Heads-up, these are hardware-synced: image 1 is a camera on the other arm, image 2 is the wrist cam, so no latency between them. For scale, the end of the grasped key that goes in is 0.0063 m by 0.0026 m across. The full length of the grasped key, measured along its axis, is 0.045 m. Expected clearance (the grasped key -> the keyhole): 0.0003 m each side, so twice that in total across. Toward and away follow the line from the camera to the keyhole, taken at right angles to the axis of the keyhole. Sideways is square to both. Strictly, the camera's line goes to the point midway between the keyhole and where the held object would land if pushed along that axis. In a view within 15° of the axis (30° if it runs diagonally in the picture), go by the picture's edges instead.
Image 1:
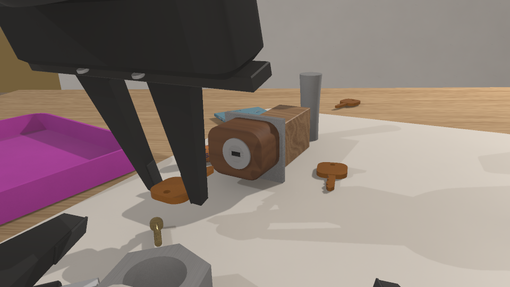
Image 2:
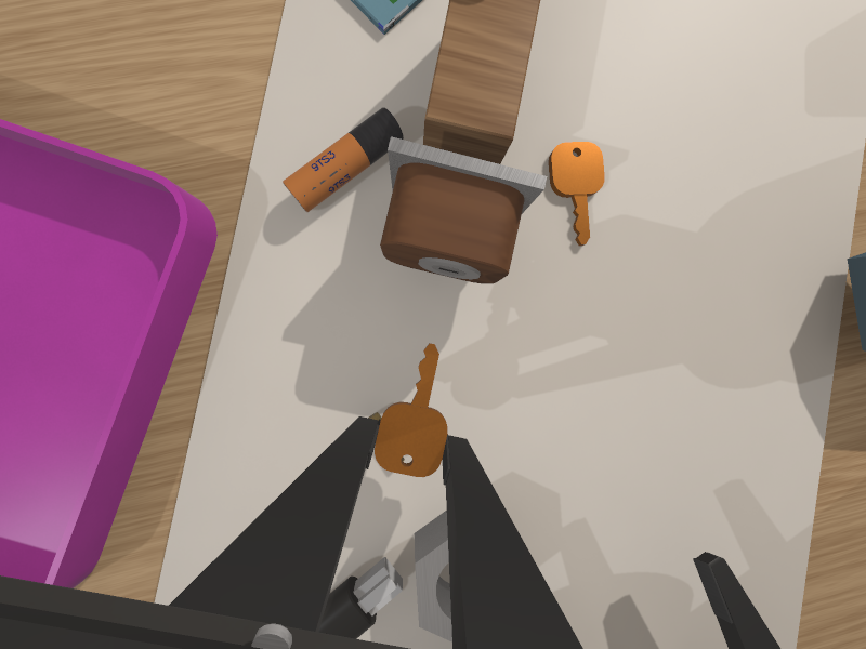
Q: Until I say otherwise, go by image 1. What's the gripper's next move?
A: It's lined up and straight, so guide it straight in.
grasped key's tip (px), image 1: (212, 168)
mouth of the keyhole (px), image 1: (235, 153)
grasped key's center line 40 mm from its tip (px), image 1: (167, 194)
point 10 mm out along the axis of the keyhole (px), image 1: (227, 158)
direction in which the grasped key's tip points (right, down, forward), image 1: [0.50, -0.30, 0.81]
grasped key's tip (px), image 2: (432, 343)
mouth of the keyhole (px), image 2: (448, 270)
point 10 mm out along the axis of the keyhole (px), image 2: (442, 298)
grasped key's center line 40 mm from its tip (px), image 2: (406, 459)
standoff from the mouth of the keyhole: 26.0 mm
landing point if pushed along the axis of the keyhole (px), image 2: (448, 270)
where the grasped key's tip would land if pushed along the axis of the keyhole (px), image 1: (235, 154)
